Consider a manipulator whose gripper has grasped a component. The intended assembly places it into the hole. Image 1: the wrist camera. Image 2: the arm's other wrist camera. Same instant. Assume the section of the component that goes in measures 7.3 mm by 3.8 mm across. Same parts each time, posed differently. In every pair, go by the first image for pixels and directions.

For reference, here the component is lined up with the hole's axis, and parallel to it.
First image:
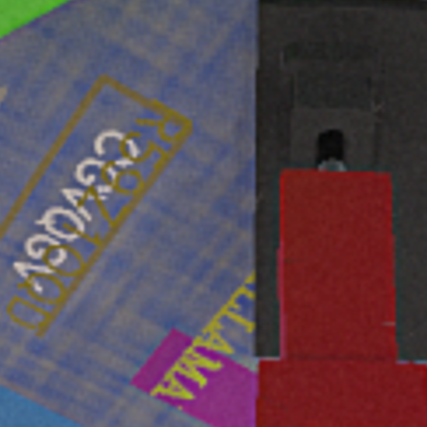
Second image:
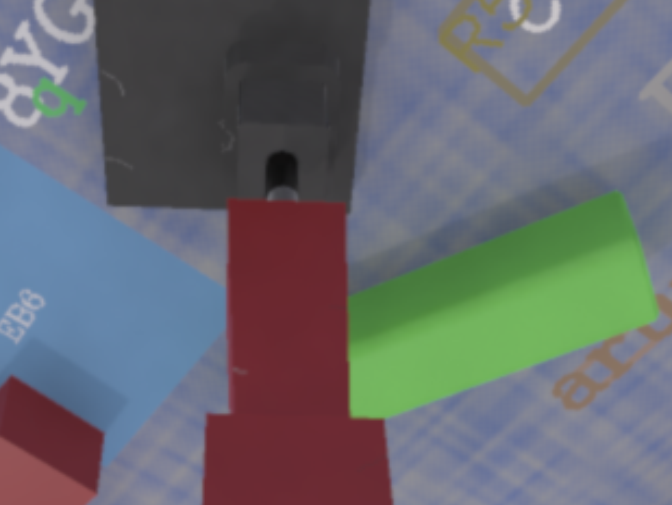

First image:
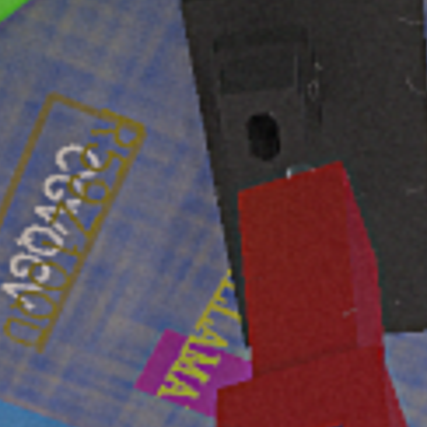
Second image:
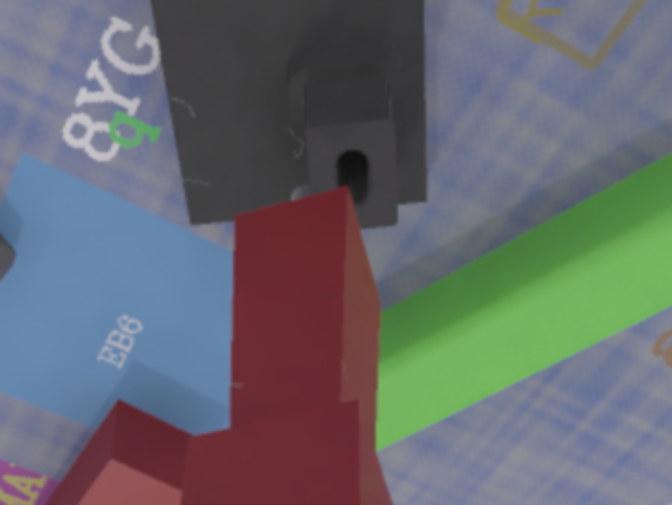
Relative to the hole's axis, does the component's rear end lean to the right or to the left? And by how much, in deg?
3° right
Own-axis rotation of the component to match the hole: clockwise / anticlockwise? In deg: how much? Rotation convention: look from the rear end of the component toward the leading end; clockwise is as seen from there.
11° clockwise
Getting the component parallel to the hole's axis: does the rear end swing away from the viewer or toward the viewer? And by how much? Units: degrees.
0°
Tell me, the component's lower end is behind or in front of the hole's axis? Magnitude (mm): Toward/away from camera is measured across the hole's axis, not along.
1.4 mm behind
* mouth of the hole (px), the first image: x=263, y=138

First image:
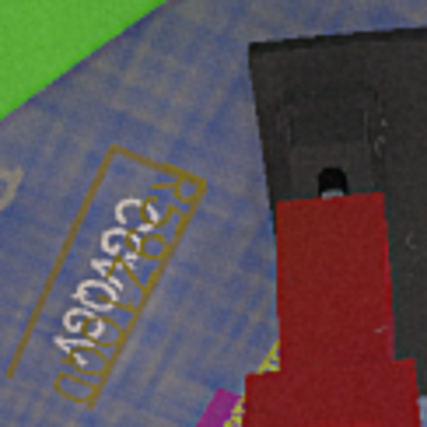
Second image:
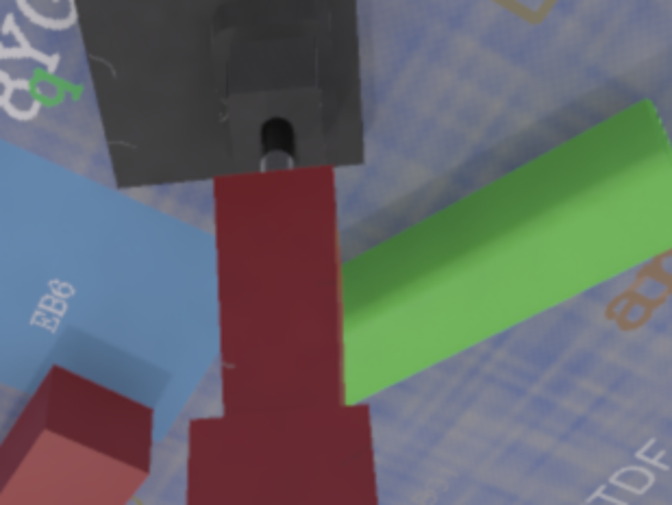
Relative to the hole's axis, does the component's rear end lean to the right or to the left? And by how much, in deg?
0°
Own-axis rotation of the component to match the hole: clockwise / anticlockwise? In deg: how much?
0°
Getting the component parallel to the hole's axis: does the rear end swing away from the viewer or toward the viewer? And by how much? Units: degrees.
0°
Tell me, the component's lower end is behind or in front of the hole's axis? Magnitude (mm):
0.0 mm
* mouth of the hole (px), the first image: x=333, y=192

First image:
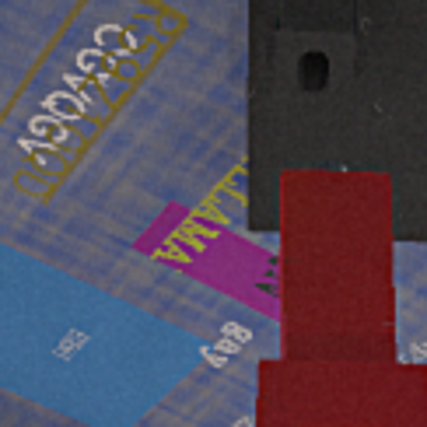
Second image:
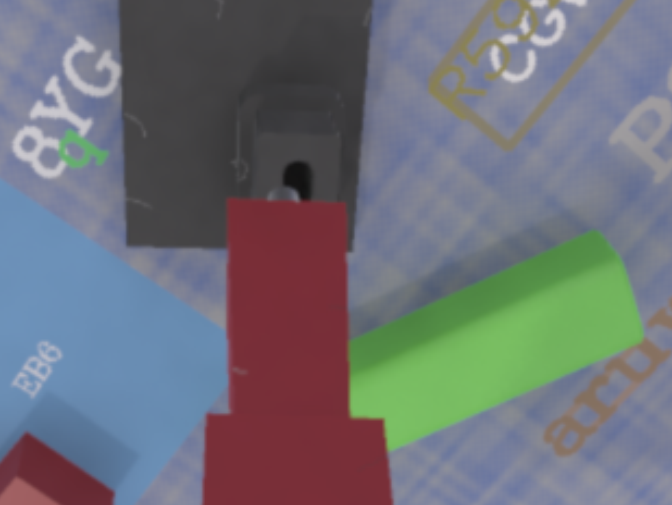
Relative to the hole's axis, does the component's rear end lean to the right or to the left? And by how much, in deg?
2° right
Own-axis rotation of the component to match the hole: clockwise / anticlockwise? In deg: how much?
0°
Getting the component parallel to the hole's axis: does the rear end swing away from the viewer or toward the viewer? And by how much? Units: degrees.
12° away
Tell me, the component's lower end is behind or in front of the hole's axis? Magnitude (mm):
3.3 mm behind
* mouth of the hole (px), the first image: x=313, y=73

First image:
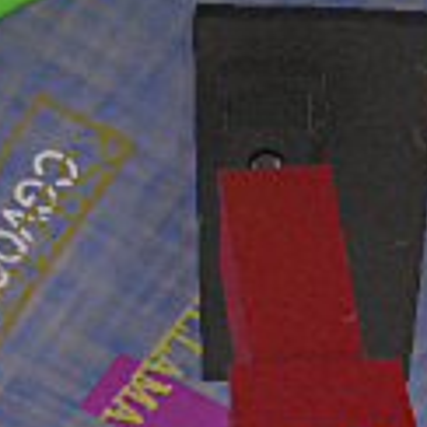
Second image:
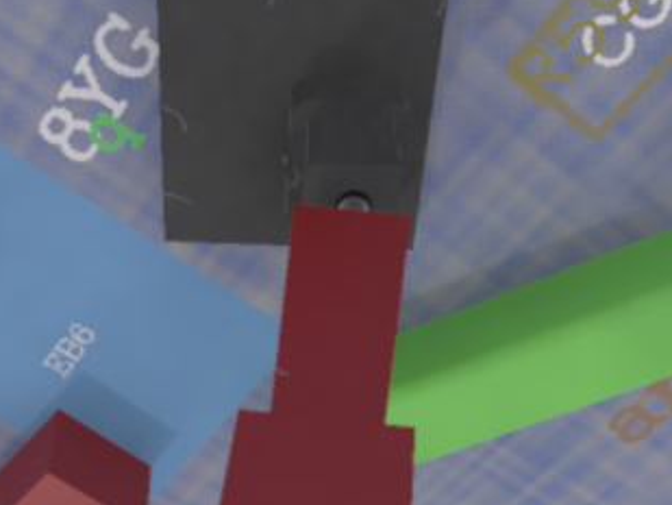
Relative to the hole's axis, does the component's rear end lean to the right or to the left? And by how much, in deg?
7° right
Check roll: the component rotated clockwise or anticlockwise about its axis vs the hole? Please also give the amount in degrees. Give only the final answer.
0°
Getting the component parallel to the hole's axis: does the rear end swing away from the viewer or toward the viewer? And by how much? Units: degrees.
0°
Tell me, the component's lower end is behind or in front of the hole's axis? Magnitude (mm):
0.1 mm in front
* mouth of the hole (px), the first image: x=266, y=176
